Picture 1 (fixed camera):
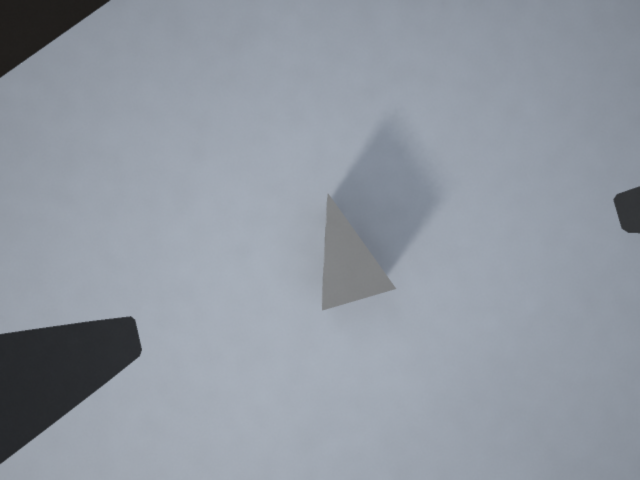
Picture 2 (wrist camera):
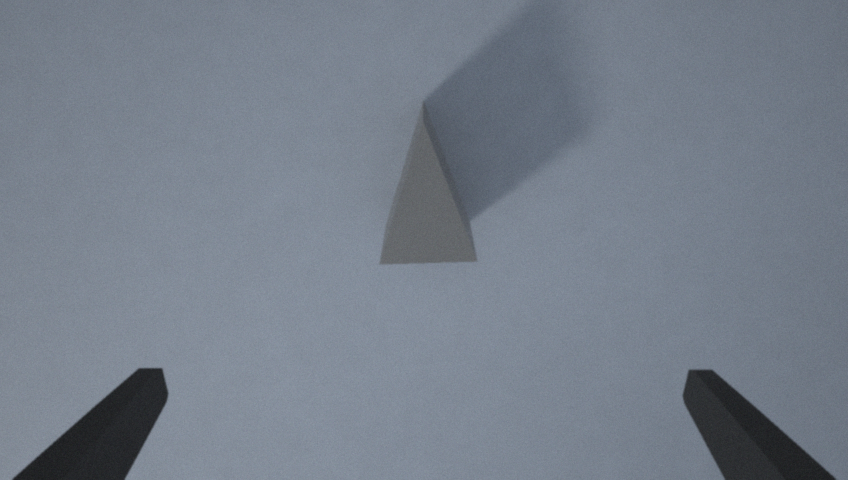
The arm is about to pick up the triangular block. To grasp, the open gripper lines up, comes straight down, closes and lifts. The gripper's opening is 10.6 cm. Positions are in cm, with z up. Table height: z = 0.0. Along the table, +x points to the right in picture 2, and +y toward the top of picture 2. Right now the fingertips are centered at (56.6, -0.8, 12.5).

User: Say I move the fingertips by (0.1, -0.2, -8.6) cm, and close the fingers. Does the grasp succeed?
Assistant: No

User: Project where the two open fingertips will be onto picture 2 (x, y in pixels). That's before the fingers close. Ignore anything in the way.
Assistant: (276, 226) and (580, 226)
